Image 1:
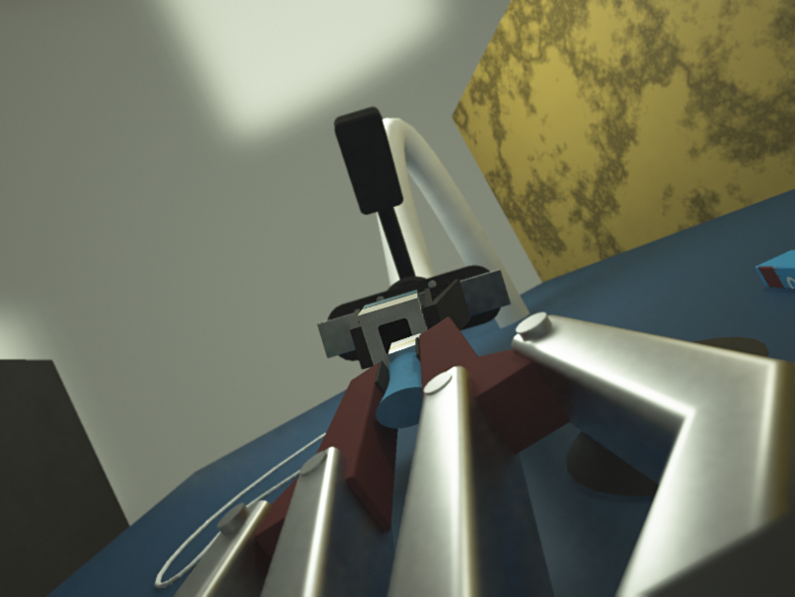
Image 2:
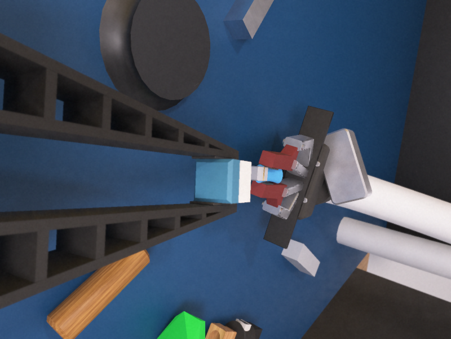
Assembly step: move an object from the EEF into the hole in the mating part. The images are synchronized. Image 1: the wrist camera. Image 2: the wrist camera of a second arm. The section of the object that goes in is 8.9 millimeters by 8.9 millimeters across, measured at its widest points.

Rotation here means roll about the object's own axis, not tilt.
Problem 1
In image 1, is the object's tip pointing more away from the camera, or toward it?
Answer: Away
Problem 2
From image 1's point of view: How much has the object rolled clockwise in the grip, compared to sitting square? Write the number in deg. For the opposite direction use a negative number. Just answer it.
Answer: 14
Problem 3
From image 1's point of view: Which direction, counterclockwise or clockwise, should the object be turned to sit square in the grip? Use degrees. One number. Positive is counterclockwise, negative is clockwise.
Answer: 14
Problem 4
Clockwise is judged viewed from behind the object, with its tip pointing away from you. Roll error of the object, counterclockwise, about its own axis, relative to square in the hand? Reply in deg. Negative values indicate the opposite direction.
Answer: -14
